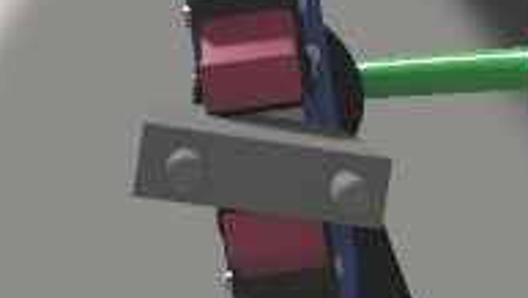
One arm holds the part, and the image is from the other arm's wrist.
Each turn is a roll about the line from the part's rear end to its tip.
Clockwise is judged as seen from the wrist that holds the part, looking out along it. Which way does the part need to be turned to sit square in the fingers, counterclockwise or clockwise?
Clockwise

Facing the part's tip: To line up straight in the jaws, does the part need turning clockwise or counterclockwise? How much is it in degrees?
17.4° counterclockwise

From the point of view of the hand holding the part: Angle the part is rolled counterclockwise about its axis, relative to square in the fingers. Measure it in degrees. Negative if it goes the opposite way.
17.4
